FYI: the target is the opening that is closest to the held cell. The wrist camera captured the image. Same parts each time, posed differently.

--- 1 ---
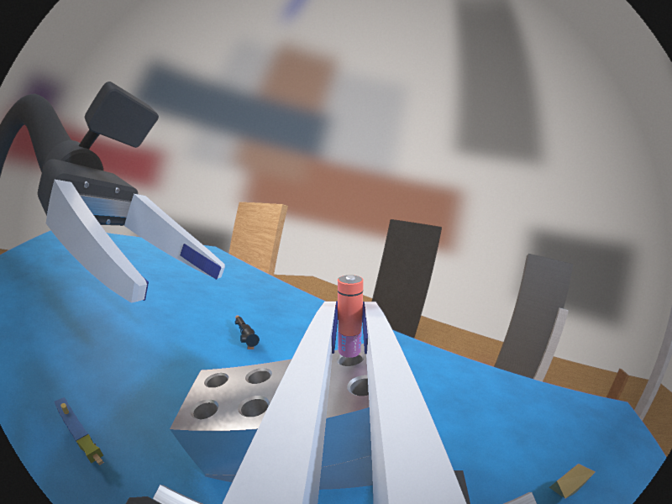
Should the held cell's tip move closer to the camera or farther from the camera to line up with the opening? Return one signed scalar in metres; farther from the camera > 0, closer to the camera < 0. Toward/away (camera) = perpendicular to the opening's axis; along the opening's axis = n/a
0.0000
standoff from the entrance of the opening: 0.0057 m

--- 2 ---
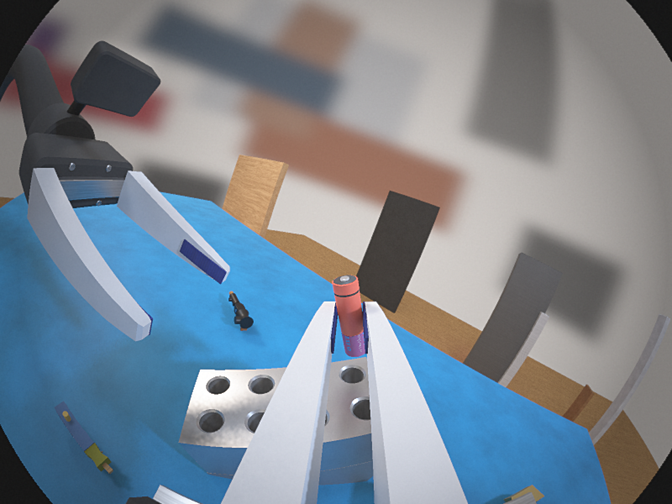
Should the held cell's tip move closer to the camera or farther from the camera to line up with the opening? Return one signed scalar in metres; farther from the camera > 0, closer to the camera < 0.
-0.0036
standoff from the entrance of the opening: 0.0185 m

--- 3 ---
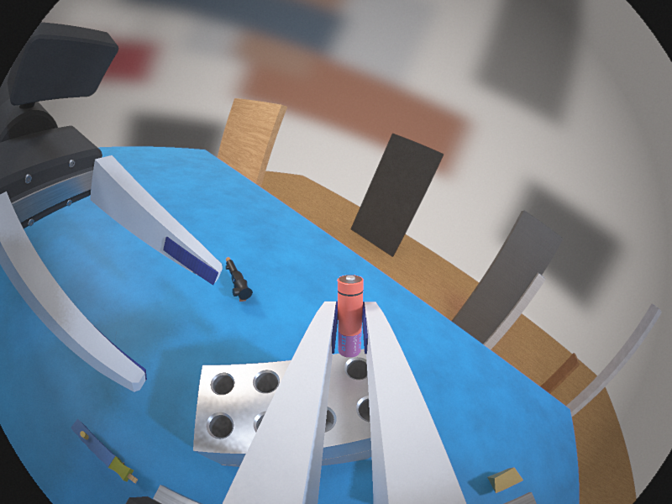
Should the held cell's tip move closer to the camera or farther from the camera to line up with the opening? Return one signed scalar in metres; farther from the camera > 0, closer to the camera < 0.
-0.0055
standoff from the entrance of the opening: 0.0118 m

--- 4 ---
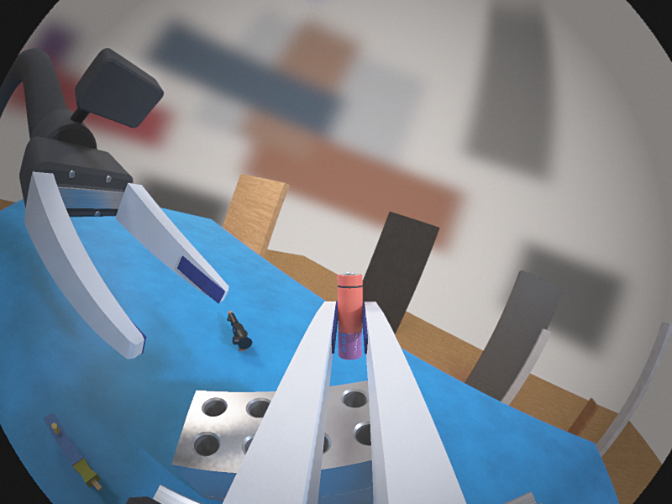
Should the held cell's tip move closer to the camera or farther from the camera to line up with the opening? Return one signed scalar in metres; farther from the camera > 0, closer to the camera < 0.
-0.0077
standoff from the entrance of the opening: 0.0299 m

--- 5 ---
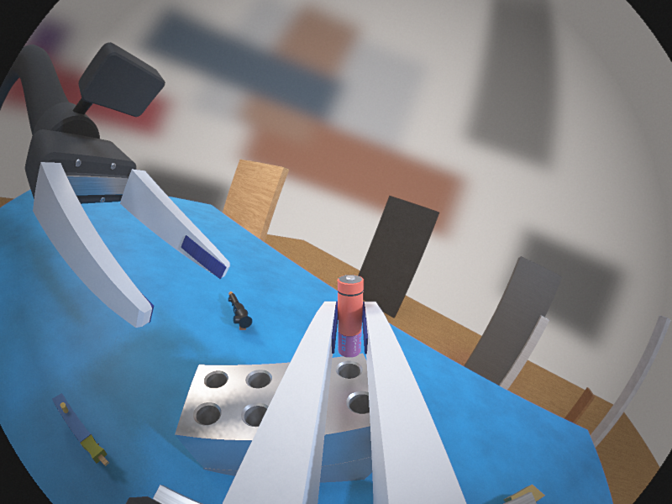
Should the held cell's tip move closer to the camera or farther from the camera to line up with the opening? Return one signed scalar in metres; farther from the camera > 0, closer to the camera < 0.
0.0000
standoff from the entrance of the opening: 0.0166 m

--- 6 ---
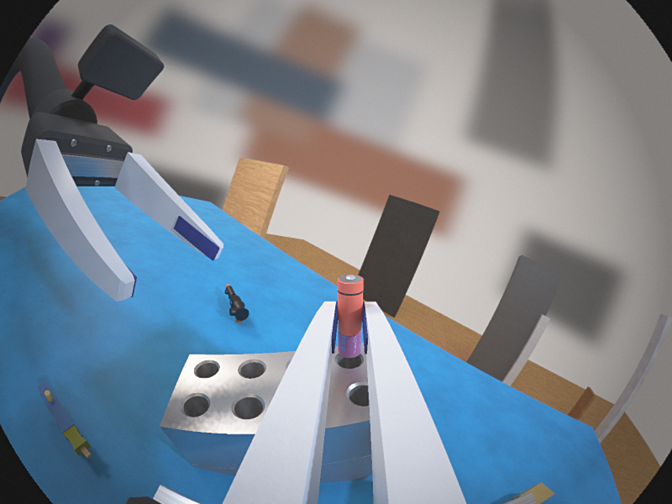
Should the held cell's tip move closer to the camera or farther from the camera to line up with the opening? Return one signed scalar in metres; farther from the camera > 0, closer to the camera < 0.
-0.0044
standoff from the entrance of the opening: 0.0029 m

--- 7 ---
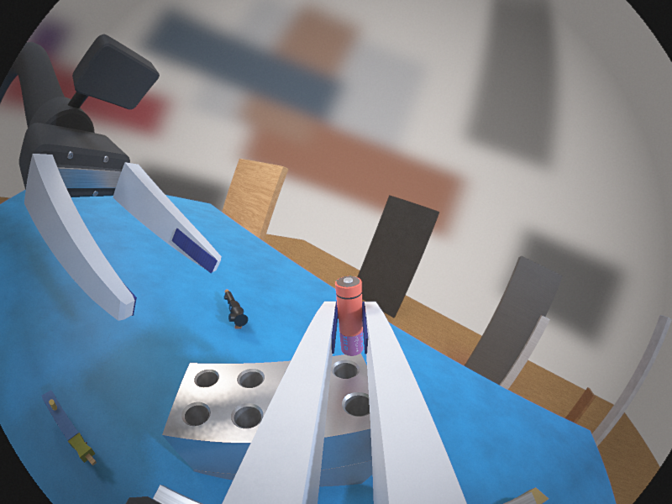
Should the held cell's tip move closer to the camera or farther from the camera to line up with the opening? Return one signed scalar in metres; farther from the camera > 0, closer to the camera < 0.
-0.0088
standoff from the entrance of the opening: 0.0103 m

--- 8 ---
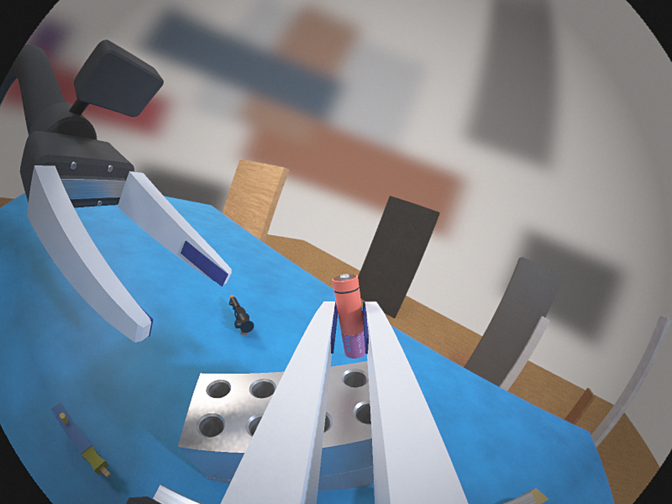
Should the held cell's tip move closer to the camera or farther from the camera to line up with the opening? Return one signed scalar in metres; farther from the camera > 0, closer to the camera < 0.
-0.0031
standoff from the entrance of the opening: 0.0200 m
